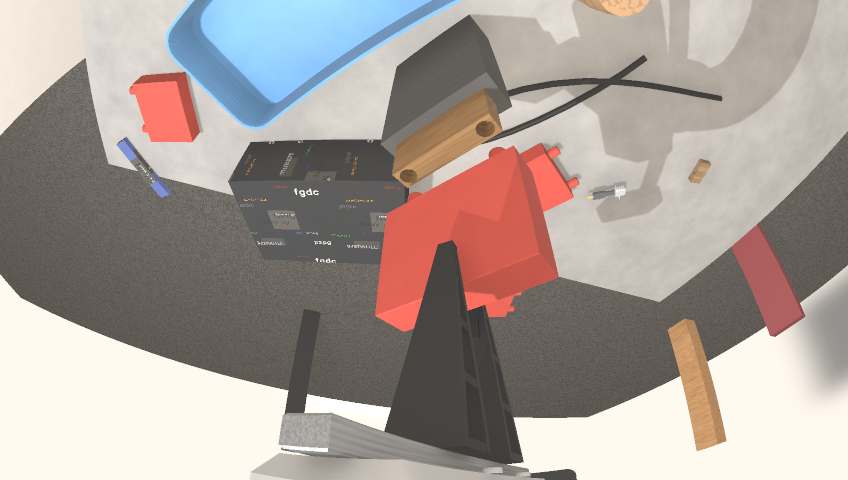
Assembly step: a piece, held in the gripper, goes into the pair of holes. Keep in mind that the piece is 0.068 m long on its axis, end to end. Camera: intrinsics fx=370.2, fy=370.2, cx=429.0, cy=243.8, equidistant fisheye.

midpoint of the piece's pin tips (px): (455, 176)
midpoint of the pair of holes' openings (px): (445, 153)
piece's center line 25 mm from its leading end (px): (457, 213)
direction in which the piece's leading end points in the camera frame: [0.01, -0.78, 0.63]
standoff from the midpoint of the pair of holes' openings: 10.4 mm
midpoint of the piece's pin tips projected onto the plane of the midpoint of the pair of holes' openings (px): (454, 162)
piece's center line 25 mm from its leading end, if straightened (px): (457, 213)
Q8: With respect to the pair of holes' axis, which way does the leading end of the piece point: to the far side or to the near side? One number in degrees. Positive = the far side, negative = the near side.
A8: 0
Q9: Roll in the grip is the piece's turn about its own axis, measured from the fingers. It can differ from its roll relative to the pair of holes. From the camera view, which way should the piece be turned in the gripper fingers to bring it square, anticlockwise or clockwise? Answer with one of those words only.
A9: clockwise
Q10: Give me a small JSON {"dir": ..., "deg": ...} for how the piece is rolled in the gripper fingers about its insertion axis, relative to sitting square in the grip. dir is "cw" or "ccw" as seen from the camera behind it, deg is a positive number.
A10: {"dir": "ccw", "deg": 11}
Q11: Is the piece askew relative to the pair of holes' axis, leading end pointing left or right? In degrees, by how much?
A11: 0°
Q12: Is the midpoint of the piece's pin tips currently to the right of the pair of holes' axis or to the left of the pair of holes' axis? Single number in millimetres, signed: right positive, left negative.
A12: 4.4
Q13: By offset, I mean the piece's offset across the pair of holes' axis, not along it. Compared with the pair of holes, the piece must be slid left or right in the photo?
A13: Left
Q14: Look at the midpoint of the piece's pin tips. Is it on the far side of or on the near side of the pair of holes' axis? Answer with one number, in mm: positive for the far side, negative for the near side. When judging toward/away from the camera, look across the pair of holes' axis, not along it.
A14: 6.2
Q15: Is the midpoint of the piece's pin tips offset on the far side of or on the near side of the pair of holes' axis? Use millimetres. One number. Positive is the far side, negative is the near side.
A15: 6.2
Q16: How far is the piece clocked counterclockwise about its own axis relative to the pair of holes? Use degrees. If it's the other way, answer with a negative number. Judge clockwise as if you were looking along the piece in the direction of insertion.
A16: -2
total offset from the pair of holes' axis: 7.6 mm
